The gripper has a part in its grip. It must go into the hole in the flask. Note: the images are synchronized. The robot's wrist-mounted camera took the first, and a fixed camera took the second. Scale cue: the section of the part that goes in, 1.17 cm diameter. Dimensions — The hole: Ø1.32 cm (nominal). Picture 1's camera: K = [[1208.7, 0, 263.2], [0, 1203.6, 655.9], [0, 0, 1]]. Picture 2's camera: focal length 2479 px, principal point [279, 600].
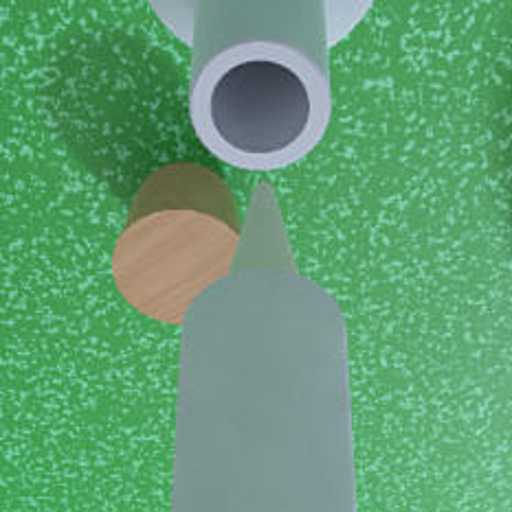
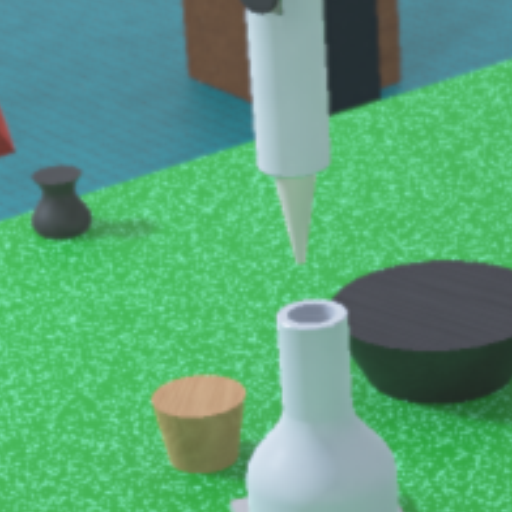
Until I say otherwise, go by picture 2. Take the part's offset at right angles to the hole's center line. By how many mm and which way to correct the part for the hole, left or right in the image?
2.1 mm right
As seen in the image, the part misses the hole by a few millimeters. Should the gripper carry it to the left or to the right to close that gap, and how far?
To the right, 2.1 mm
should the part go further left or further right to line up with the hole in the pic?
further right
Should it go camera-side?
Yes.
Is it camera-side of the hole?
No.
